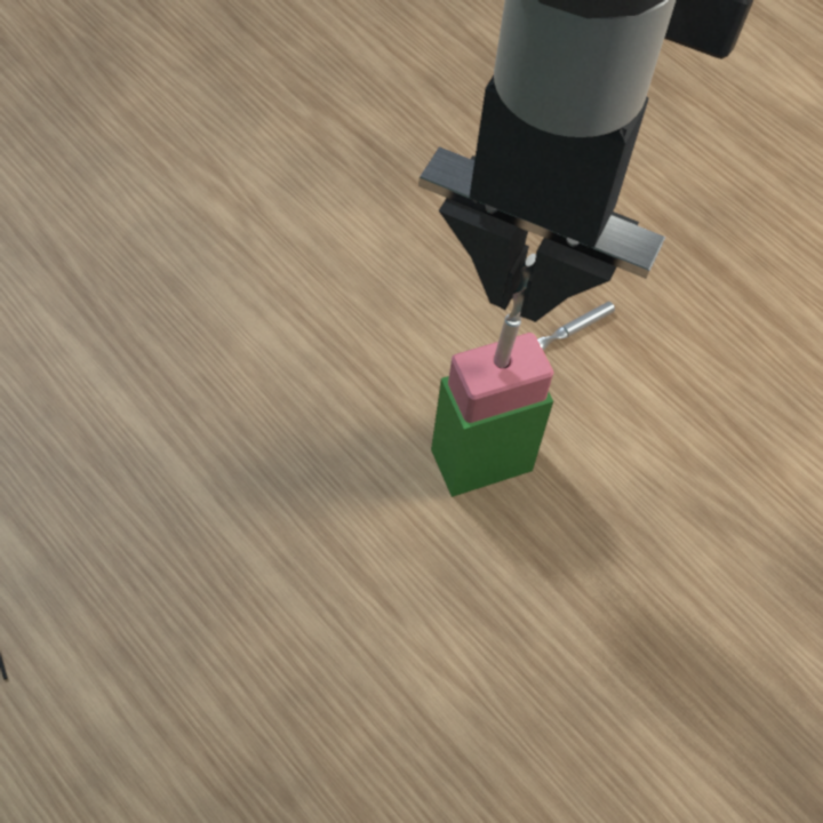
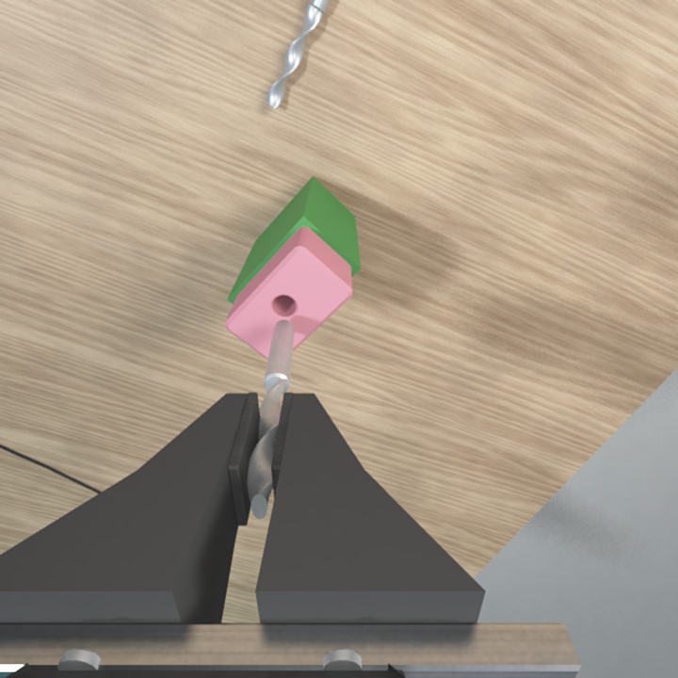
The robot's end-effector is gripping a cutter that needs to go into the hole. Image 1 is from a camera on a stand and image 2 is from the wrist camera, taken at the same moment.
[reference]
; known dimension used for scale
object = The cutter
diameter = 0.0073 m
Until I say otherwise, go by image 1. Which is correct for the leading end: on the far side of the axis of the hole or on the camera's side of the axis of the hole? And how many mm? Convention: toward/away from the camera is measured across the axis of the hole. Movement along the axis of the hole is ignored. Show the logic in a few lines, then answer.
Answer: Image 1: leading end at [500, 362], hole at [502, 360]
Image 2: leading end at [284, 327], hole at [284, 307]
Let g be the gap along the axis, d the offset away from image 1's camera, and s the offset to the right in image 1
s ≈ -0.7 mm
In image 1 it looks -0.9 mm out along the axis: 0.55 g + 0.83 d = -0.9
In image 2 it looks 7.0 mm out along the axis: 0.46 g - 0.78 d - 0.42 s = 7.0
Solving: g = 6.0 mm, d = -5.1 mm
Final answer: 5.1 mm to the camera's side
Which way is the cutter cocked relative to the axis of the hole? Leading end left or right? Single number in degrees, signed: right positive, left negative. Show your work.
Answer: Leading end at [500, 362]
50 mm back along its center line: [519, 298]
If it were straight, that would be at [514, 298]
The difference has a component of 5.1 px right
At about 2.34 px/mm, that's 5.1 / 2.34 = 2.2 mm
Its back end leans asin(2.2 / 50) = 3° that way, so its leading end points left
Final answer: -3
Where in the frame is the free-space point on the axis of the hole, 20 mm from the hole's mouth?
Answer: [507, 336]
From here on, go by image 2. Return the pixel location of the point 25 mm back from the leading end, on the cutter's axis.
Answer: [279, 366]
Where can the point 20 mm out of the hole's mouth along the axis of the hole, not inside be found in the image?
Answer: [277, 335]
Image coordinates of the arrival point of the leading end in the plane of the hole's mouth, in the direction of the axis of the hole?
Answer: [286, 319]
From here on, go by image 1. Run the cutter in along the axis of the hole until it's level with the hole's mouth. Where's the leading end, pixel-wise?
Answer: [499, 368]
